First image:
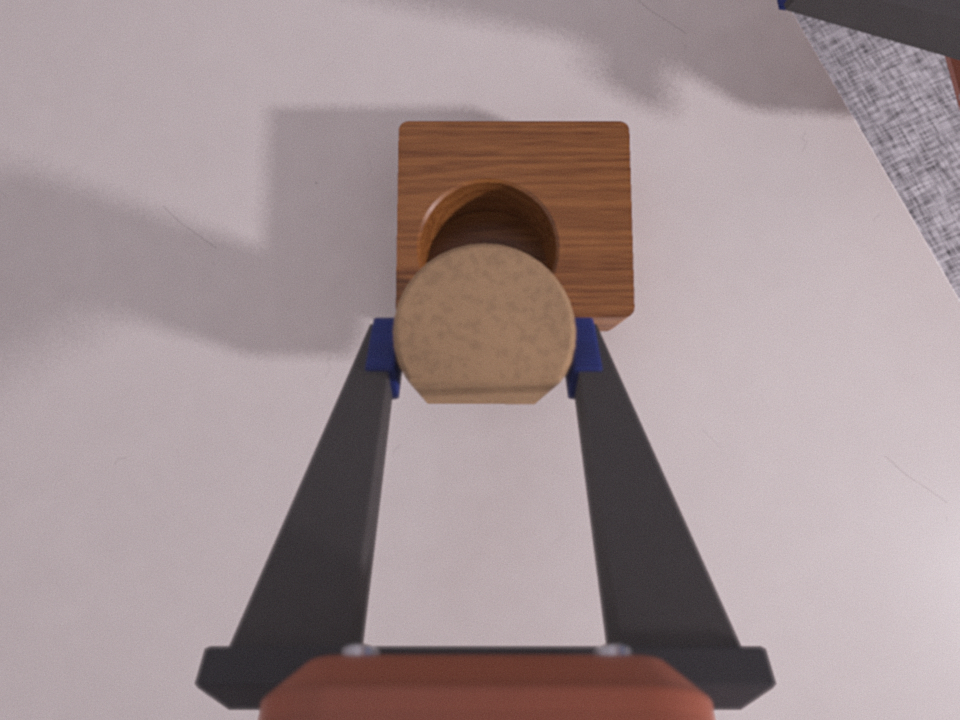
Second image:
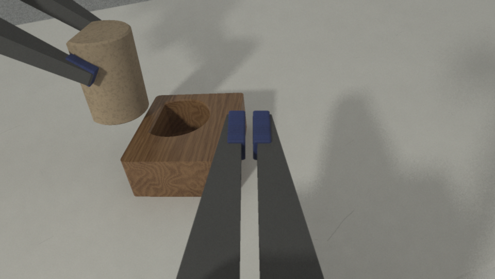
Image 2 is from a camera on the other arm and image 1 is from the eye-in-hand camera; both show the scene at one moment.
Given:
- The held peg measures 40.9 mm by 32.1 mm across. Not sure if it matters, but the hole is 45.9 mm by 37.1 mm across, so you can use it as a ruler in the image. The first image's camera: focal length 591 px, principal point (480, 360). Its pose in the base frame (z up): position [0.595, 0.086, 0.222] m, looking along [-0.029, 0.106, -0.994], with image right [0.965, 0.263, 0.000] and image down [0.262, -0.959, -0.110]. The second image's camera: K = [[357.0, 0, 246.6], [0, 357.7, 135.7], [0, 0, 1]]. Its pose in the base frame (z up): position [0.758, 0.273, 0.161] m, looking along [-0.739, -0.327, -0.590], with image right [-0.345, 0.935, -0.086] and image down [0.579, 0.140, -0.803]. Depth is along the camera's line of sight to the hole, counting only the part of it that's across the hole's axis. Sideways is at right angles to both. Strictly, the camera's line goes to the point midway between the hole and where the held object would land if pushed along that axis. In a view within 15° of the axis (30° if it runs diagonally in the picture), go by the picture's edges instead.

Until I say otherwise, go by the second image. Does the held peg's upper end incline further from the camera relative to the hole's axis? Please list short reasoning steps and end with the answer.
If it were straight, the held peg would be seen about 62° from end-on
It's seen about 60° from end-on
Its upper end leans 62 - 60 = 2° nearer to the camera, so its leading end points further from the camera
So: No

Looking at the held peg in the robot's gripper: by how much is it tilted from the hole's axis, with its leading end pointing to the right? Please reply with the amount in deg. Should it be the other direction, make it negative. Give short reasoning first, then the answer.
Leading end at (120, 109)
50 mm back along its center line: (99, 41)
If it were straight, that would be at (96, 41)
The difference has a component of 3.5 px to the right
At about 1.68 px/mm, that's 3.5 / 1.68 = 2.1 mm
Its upper end leans asin(2.1 / 50) = 2° that way, so its leading end points to the left
So: -2

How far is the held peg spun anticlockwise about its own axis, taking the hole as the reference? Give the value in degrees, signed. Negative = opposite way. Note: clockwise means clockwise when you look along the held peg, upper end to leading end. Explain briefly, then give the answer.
Across its leading end, its midline runs from (99, 109) to (140, 109)
Matched to the hole, that would run from (99, 109) to (140, 109)
So it's rolled about 0°
So: 0

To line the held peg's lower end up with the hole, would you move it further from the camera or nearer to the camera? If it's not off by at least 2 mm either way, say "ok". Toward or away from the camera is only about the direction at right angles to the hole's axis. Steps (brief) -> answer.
The second image: leading end at (120, 109), hole at (177, 116)
The first image: leading end at (481, 367), hole at (488, 246)
Let g be the gap along the axis, d the offset away from the second image's camera, and s the offset to the right in the second image
s ≈ -36.0 mm
In the second image it looks 13.5 mm out along the axis: 0.86 g + 0.52 d + 0.04 s = 13.5
In the first image it looks -0.4 mm across the axis (right is positive): -0.88 d - 0.48 s = -0.4
Solving: g = 5.2 mm, d = 20.1 mm
So: Nearer

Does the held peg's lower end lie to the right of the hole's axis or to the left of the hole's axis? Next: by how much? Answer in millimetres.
Left, 36.0 mm

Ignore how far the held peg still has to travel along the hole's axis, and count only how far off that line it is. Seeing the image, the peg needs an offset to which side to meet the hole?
The right
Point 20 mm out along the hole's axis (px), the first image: (489, 226)
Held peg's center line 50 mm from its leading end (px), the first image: (484, 336)
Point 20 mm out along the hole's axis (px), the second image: (170, 91)
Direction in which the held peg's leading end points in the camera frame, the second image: [0.04, 0.80, 0.60]
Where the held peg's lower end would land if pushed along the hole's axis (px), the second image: (122, 115)
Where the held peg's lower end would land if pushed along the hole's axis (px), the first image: (481, 369)
